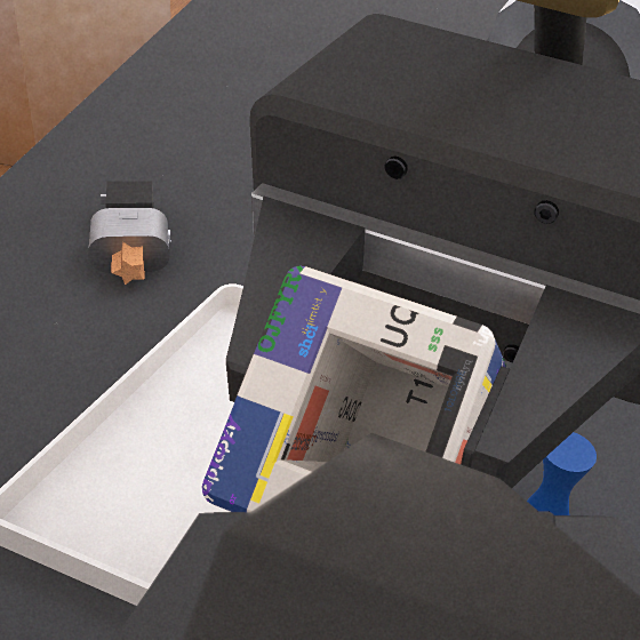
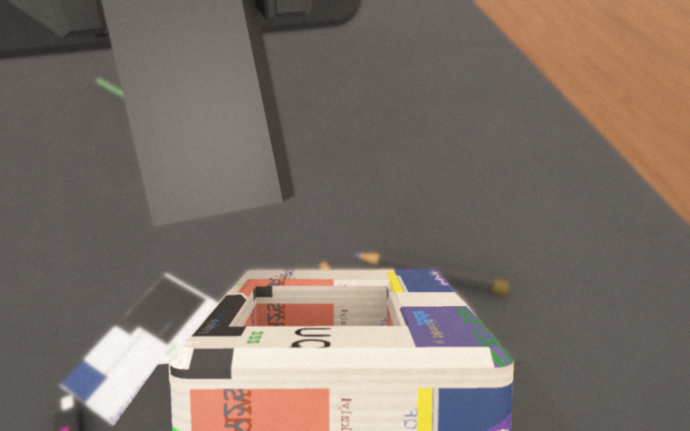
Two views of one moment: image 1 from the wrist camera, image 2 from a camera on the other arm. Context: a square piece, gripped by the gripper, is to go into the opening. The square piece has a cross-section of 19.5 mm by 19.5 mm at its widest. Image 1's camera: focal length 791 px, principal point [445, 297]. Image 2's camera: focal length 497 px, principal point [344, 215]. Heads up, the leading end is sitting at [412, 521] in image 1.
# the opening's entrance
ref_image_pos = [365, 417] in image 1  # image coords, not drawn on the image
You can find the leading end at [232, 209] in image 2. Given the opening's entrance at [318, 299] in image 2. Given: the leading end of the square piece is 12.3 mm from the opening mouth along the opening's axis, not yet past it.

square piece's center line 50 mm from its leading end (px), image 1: [412, 613]
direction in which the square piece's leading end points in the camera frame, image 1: [-0.04, 0.14, 0.99]
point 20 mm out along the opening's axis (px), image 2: [317, 163]
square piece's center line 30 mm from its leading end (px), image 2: [193, 27]
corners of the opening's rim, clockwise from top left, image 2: [255, 281], [386, 281], [402, 323], [225, 324]
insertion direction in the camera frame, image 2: [0.00, 0.99, 0.11]
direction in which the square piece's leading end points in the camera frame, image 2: [0.19, 0.98, 0.09]
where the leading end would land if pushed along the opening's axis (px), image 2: [234, 281]
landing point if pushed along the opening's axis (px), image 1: [426, 516]
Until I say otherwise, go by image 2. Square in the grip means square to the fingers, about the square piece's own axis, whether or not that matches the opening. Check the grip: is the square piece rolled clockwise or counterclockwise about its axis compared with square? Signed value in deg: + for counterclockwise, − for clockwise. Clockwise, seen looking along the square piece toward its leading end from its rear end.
-19
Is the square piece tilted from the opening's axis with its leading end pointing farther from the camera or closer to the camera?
closer
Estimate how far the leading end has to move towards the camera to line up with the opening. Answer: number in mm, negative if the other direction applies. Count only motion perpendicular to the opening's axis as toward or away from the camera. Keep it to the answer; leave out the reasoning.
13.2
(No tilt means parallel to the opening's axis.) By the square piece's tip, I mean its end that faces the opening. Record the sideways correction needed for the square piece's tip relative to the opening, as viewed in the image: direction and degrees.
Left, 11°
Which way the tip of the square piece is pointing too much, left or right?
It points too much to the right.
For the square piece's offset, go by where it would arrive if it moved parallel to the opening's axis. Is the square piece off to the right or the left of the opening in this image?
The left
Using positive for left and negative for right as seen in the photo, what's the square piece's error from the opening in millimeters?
+13.1 mm
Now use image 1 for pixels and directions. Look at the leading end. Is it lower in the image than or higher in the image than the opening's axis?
lower
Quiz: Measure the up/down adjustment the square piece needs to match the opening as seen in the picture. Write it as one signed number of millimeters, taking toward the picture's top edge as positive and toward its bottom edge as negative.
+15.6 mm
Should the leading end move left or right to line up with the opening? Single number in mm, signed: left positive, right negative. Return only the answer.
10.1
